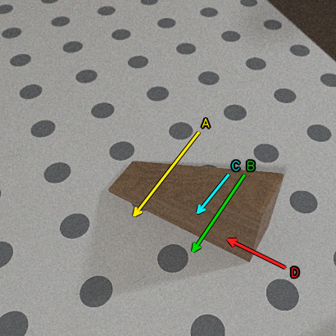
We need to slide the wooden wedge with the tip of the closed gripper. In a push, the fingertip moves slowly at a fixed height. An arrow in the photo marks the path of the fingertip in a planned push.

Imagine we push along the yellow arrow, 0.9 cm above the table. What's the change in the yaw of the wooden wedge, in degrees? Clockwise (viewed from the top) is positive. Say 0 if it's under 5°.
-42
